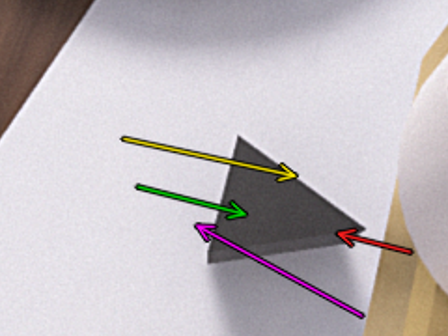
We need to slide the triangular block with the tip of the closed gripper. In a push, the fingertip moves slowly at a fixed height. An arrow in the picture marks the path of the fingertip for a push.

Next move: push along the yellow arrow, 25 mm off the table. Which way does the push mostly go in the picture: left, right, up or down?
right

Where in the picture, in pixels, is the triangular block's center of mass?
[266, 214]

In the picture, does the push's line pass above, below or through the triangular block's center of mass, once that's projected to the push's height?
Above it

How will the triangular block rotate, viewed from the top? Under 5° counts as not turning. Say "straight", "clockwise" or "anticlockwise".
clockwise
